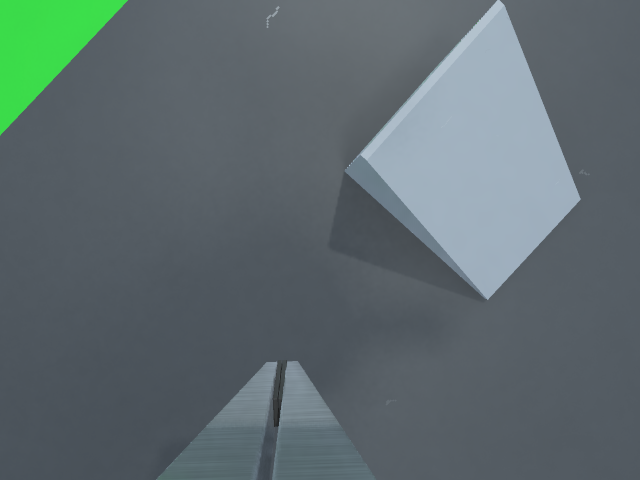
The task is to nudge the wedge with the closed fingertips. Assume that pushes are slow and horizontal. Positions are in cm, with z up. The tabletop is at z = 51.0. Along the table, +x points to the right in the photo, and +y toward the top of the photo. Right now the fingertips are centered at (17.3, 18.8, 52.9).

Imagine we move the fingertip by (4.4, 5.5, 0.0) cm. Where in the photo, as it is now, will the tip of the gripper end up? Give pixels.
(422, 201)

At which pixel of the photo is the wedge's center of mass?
(456, 161)

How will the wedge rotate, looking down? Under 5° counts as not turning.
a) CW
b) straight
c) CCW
b

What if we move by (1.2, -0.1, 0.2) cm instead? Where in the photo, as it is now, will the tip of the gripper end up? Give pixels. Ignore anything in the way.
(321, 377)

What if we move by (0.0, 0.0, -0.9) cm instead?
(284, 361)
